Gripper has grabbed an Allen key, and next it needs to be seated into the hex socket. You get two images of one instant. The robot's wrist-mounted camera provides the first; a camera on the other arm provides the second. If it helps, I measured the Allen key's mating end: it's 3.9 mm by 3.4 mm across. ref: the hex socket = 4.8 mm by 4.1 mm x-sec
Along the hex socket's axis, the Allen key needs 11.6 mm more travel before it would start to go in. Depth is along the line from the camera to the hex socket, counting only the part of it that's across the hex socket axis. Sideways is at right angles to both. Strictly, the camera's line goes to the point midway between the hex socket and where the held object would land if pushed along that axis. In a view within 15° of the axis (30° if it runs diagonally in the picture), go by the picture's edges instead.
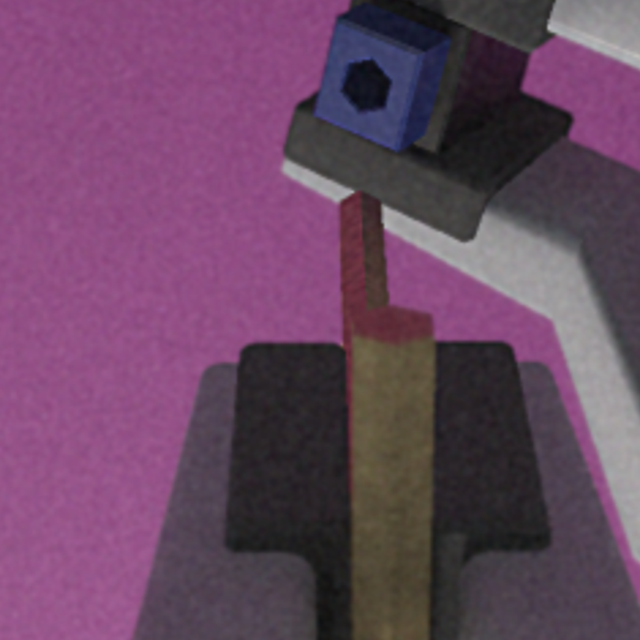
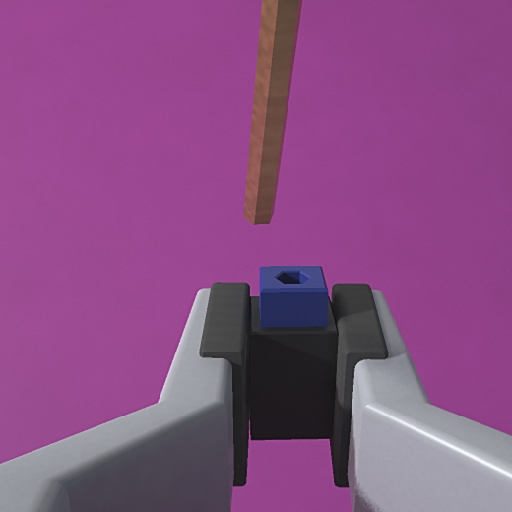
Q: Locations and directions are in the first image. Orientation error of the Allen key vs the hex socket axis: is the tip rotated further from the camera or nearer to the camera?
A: Further

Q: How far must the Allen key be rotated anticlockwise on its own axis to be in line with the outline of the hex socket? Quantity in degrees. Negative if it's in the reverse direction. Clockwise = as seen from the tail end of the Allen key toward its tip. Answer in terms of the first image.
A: -14

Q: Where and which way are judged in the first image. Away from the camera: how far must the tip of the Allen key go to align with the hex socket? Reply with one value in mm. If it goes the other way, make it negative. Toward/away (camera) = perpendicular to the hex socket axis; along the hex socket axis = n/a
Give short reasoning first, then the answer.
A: The first image: tip at x=360, y=211, hex socket at x=365, y=85
The second image: tip at x=258, y=215, hex socket at x=292, y=276
Let g be the gap along the axis, d the offset away from the first image's camera, and s the offset downward in the first image
s ≈ 8.5 mm
In the first image it looks 5.1 mm out along the axis: 0.52 g + 0.85 d - 0.04 s = 5.1
In the second image it looks 7.6 mm out along the axis: 0.91 g + 0.24 d - 0.34 s = 7.6
Solving: g = 11.7 mm, d = -0.8 mm
So: 0.8

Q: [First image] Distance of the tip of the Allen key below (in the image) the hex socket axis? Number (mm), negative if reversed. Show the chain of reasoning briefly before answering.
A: Tip at x=360, y=211, hex socket at x=365, y=85
Gap along the axis ≈ 11.6 mm
Pushed straight in, it lands at x=423, y=168
Its miss has a component of 101.4 px toward the bottom of the picture
Scale that way ≈ 11.92 px/mm
Offset = 101.4 / 11.92 = 8.5 mm
So: 8.5

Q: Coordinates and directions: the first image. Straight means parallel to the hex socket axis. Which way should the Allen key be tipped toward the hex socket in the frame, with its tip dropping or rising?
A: dropping
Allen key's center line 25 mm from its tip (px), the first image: x=367, y=357
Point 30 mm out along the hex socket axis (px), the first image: x=173, y=191
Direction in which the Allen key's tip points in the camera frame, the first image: [0.00, -0.44, 0.90]
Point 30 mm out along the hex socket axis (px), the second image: x=297, y=56
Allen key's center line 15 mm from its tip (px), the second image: x=268, y=122
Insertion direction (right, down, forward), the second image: [-0.01, 0.92, 0.40]
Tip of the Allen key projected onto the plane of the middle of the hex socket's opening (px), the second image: x=258, y=298

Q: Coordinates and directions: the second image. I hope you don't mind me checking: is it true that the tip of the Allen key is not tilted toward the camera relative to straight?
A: Yes

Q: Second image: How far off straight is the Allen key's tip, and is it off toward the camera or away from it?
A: 28°, away from the camera
